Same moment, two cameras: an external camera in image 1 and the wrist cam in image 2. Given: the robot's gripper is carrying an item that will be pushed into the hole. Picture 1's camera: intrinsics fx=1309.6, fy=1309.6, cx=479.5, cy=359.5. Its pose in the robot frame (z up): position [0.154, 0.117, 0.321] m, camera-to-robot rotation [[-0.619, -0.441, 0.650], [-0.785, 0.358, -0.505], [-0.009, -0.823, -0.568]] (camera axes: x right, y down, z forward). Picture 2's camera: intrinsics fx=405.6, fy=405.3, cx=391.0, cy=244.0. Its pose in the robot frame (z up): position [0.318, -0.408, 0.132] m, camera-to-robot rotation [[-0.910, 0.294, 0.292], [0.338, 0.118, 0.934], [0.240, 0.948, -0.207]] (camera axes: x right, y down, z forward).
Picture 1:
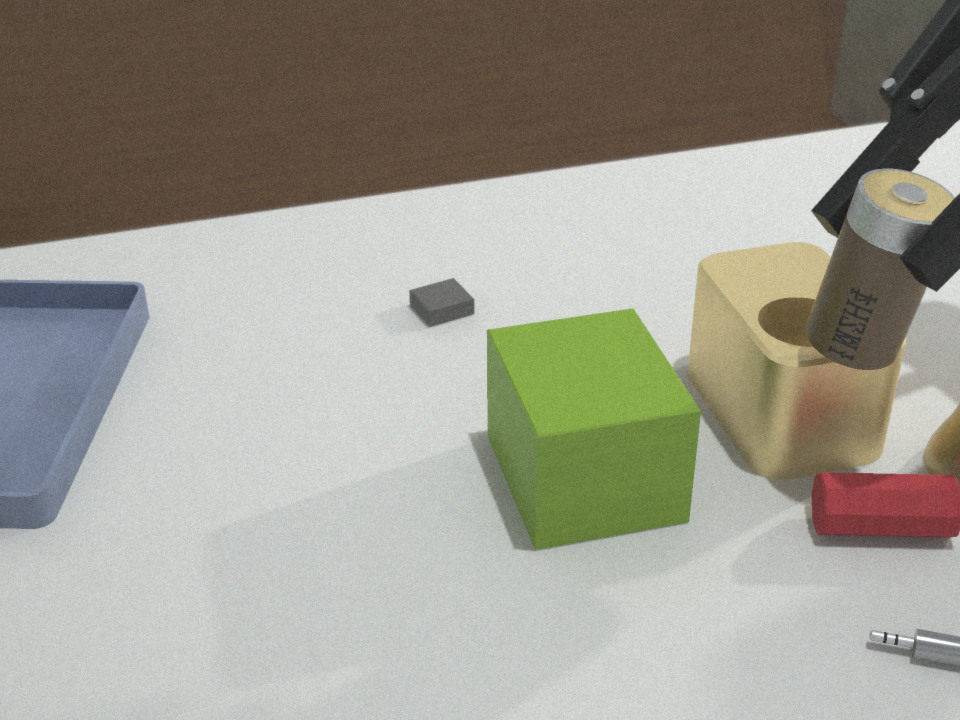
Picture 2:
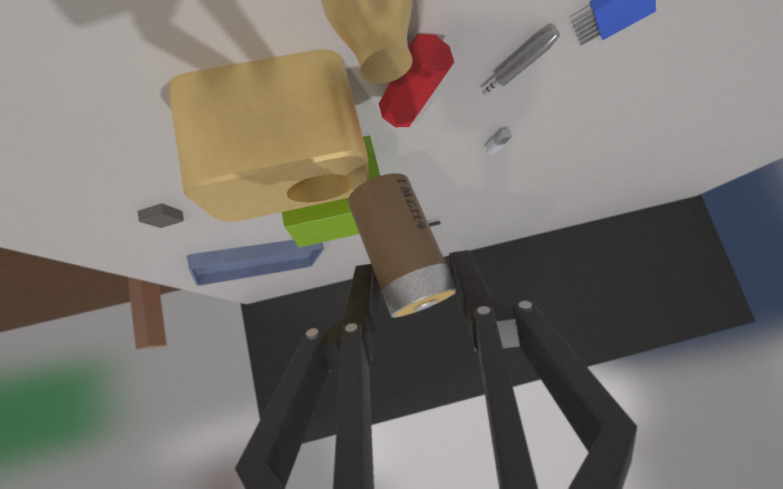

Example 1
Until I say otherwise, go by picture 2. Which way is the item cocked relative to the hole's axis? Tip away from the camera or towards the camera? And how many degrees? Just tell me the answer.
Away, 6.2°
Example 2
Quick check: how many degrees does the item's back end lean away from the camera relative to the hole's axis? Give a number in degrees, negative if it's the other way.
-6.2
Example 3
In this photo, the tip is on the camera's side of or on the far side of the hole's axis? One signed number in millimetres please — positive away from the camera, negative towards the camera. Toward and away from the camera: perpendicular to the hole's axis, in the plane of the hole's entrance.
-2.0
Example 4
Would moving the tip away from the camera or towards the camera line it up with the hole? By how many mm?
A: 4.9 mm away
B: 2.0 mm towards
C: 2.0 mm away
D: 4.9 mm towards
C
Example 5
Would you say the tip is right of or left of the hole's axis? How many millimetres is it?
Right, 28.1 mm
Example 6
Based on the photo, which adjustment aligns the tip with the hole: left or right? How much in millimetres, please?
Left, 28.1 mm
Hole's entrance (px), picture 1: (804, 321)
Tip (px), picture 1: (851, 340)
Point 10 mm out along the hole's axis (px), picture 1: (807, 298)
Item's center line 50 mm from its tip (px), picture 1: (897, 223)
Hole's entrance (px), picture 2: (320, 189)
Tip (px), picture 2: (378, 191)
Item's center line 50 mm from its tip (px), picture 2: (415, 282)
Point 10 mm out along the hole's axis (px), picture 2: (324, 207)
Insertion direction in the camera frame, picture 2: [-0.24, -0.95, 0.21]
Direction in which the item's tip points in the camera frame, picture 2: [-0.36, -0.88, 0.30]
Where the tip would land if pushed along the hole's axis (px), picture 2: (374, 175)
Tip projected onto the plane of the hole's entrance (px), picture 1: (847, 361)
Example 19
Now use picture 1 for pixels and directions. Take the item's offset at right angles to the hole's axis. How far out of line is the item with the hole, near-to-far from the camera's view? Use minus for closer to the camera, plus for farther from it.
-22.1 mm
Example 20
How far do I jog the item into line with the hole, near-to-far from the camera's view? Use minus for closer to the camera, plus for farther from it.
+22.1 mm
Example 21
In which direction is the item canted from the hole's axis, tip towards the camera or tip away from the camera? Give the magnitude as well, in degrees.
Away, 2.4°
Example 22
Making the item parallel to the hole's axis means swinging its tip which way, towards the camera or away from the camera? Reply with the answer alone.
Towards
